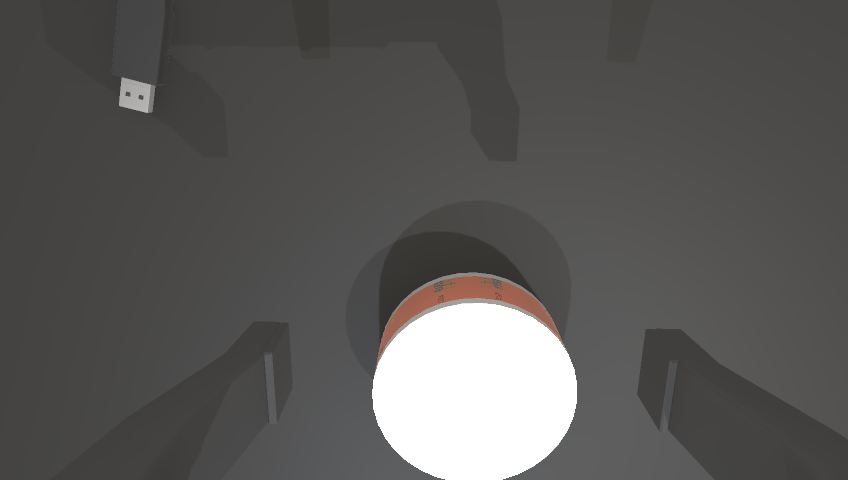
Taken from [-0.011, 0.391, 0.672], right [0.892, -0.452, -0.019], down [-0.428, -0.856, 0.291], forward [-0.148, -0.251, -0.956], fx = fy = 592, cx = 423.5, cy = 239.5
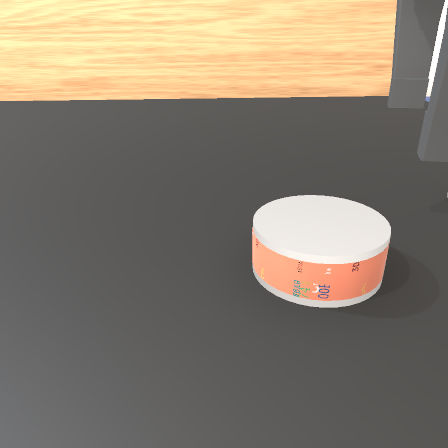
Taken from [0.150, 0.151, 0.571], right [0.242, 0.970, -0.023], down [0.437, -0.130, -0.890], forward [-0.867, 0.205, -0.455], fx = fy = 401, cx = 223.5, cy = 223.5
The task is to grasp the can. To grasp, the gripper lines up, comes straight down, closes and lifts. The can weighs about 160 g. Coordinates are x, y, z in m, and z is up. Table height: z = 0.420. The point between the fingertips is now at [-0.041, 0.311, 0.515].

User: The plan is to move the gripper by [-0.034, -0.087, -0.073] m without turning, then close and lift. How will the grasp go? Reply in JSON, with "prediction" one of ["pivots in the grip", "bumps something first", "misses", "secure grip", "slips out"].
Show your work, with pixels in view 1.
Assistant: Open fingertips: [360, 462] and [585, 467]
Their height above the table: 0.022 m
Way in: clear.
The fingers overlap it by 0.013 m from their tips.
They meet a corner or a slope.
That's too steep for friction to hold.
Answer: {"prediction": "slips out"}

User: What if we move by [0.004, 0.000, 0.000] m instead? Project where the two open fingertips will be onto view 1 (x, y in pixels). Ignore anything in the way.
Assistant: [304, 349] and [655, 355]

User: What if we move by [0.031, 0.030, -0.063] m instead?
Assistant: [360, 178] and [635, 182]
